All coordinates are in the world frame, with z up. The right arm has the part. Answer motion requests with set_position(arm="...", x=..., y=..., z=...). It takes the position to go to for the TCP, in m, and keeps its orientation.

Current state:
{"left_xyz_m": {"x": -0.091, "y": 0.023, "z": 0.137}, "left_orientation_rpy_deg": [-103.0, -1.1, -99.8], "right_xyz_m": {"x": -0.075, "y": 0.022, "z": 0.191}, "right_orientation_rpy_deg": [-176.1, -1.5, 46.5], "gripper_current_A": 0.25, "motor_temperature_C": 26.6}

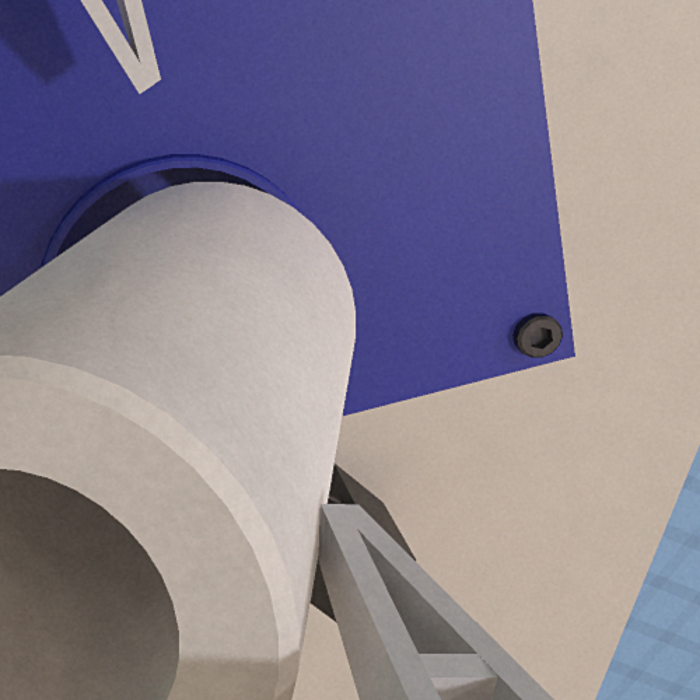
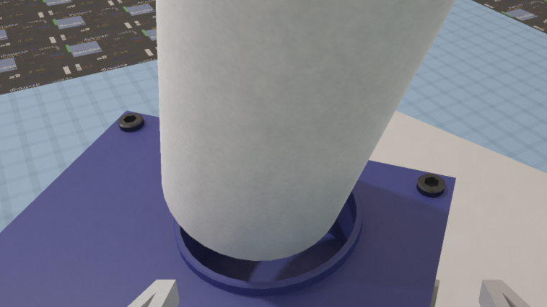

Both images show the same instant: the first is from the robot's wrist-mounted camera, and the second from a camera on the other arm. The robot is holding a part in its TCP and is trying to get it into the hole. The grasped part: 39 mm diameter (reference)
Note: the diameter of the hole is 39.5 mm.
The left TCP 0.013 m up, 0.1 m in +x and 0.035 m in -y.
set_position(arm="left", x=0.009, y=-0.012, z=0.150)
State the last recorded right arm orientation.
[-176.1, -1.5, 46.5]
